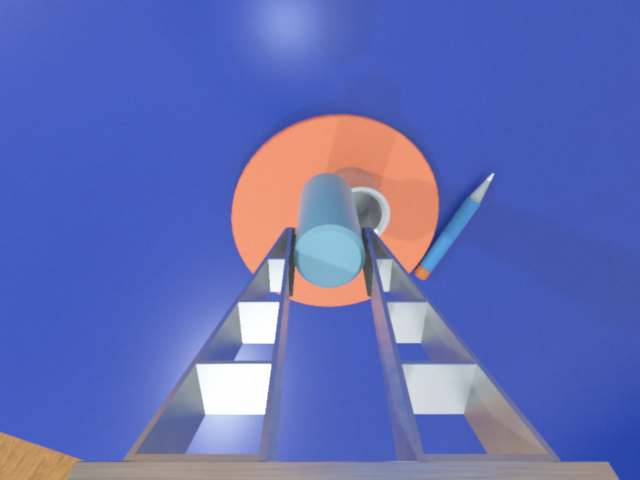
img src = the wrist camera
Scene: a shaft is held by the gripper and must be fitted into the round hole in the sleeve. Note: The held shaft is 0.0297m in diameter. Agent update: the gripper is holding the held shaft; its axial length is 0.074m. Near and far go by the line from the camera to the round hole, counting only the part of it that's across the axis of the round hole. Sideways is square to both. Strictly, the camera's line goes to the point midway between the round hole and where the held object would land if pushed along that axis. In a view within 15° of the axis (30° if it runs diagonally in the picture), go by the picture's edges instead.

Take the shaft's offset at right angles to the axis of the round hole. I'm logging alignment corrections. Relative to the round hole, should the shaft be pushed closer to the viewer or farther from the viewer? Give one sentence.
It should be pushed farther from the viewer.

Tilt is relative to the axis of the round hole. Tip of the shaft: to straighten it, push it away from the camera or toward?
Toward

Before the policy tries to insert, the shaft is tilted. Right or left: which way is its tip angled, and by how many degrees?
Right, 4 degrees

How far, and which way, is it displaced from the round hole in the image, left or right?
13.8 mm left
